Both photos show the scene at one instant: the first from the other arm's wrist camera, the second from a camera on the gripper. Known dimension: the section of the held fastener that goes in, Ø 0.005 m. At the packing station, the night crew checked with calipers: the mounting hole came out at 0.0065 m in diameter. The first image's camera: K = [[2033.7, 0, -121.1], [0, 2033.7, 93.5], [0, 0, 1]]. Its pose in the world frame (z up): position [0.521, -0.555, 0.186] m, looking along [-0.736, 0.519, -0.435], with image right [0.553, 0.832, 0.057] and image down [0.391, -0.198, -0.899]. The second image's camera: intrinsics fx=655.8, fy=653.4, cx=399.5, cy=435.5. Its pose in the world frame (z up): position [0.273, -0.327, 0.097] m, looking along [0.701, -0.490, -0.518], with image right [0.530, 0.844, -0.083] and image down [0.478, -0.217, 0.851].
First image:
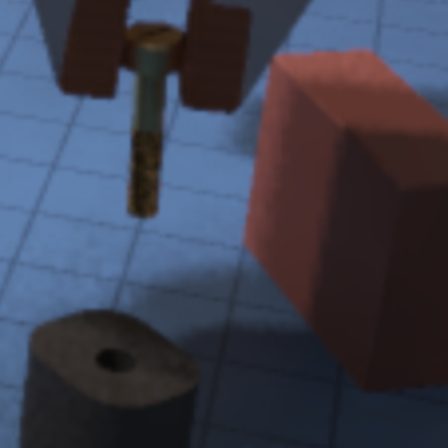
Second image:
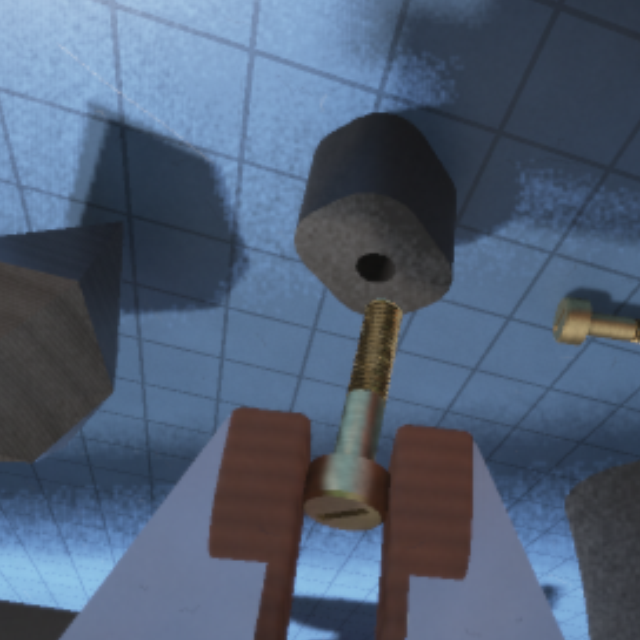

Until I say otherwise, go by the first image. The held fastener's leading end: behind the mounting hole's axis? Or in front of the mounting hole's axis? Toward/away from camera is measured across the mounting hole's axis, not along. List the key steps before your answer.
The first image: leading end at [142, 212], mounting hole at [115, 360]
The second image: leading end at [384, 311], mounting hole at [375, 268]
Let g be the gap along the axis, d the offset away from the first image's camera, and s the offset to the right in the first image
s ≈ 1.1 mm
In the first image it looks 22.6 mm out along the axis: 0.84 g + 0.54 d = 22.6
In the second image it looks 5.2 mm out along the axis: 0.7 g - 0.71 d + 0.05 s = 5.2
Solving: g = 19.3 mm, d = 11.8 mm
=> Behind
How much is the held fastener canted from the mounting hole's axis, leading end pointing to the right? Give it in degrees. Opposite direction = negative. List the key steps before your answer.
Leading end at [142, 212]
20 mm back along its center line: [149, 92]
If it were straight, that would be at [157, 92]
The difference has a component of 8.0 px to the left
At about 6.89 px/mm, that's 8.0 / 6.89 = 1.2 mm
Its tail end leans asin(1.2 / 20) = 3° that way, so its leading end points to the right
=> 3
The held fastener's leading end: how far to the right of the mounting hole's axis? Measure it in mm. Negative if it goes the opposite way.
1.1
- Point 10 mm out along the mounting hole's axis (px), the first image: [122, 303]
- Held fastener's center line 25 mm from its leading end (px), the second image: [350, 477]
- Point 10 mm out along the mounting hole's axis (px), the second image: [369, 315]
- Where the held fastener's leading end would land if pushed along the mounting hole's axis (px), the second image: [396, 212]
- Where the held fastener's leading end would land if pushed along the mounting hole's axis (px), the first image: [128, 320]
